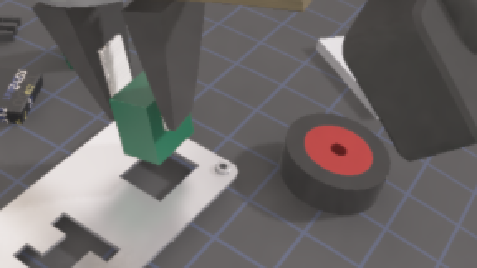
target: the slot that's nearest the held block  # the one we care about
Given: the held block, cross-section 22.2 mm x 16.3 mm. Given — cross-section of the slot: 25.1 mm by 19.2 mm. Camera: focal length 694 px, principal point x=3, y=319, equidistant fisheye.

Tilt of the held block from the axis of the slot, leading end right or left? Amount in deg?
Right, 14 degrees
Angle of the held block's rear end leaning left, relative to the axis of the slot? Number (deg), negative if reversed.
14
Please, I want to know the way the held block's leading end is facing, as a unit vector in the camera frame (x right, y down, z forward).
[0.31, 0.65, 0.69]
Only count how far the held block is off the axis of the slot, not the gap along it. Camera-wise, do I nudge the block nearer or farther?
nearer
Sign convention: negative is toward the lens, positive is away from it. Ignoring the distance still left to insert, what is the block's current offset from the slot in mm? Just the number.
4
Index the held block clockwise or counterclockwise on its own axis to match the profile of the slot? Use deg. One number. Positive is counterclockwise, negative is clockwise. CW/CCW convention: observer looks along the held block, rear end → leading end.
-1
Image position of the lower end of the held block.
x=159, y=143
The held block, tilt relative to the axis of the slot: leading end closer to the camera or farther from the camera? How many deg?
Closer, 7 degrees
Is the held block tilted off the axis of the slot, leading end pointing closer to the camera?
Yes
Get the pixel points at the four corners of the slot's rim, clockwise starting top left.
x=118, y=176, x=159, y=142, x=199, y=165, x=160, y=201
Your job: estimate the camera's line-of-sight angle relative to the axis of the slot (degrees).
46 degrees
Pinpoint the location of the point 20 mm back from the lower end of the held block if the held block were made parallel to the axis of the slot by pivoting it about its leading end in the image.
x=162, y=100
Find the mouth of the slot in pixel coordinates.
x=159, y=170
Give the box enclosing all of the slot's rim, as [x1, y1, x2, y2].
[118, 142, 199, 201]
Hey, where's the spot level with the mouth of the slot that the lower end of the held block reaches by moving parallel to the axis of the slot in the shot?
x=157, y=163
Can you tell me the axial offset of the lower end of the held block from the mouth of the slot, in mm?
11 mm
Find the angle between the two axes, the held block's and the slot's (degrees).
16 degrees
